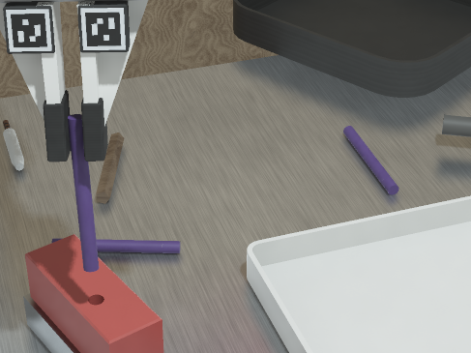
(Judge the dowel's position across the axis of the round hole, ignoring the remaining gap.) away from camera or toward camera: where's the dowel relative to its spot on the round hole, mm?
toward camera, 5.6 mm
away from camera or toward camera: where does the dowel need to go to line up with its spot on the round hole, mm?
away from camera, 5.6 mm
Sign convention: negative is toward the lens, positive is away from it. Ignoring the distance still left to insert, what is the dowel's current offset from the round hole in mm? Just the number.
-5.6
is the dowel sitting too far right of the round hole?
no
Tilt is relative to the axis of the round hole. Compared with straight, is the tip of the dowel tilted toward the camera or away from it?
The tip is tilted 11° toward the camera.
